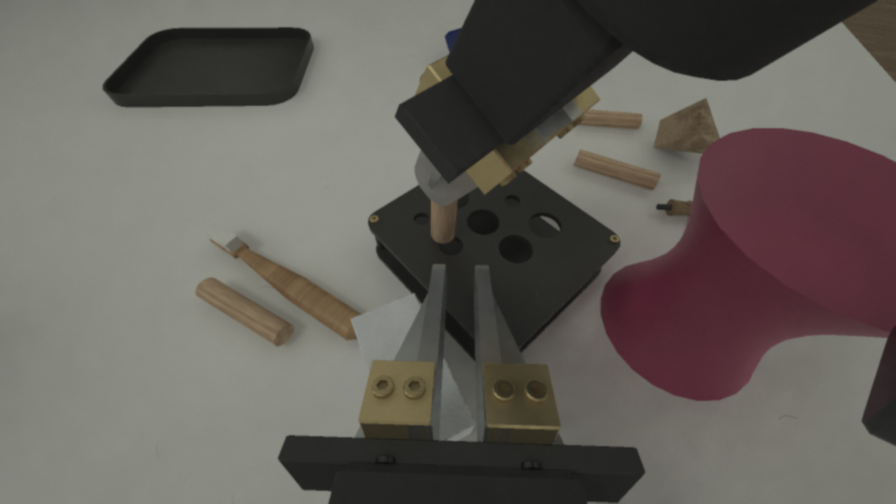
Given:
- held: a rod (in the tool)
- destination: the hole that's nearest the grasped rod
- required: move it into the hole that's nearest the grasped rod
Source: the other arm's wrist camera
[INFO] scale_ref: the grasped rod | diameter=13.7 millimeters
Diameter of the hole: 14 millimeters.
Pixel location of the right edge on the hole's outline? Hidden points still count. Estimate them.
[463, 245]
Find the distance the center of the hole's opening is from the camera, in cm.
19.4 cm
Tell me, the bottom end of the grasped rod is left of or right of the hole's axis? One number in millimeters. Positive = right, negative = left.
-4.7
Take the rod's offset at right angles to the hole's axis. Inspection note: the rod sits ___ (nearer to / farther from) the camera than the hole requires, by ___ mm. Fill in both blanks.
Farther from, 7.8 mm
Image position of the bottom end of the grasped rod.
[442, 234]
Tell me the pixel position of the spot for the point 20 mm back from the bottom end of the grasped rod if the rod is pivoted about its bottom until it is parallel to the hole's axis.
[442, 211]
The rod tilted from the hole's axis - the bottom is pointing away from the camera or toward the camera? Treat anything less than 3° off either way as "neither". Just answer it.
neither
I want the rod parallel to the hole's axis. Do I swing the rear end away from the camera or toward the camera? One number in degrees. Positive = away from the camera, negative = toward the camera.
-2
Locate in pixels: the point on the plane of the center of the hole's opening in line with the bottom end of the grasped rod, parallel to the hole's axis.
[442, 234]
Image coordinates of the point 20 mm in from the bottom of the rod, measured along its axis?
[443, 210]
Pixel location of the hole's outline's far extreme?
[451, 235]
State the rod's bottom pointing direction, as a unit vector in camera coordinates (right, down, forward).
[-0.04, 0.58, 0.81]
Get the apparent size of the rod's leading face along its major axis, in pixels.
23 px
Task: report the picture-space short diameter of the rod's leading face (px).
18 px
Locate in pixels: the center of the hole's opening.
[450, 245]
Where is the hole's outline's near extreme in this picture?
[450, 255]
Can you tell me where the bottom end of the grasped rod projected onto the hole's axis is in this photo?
[450, 245]
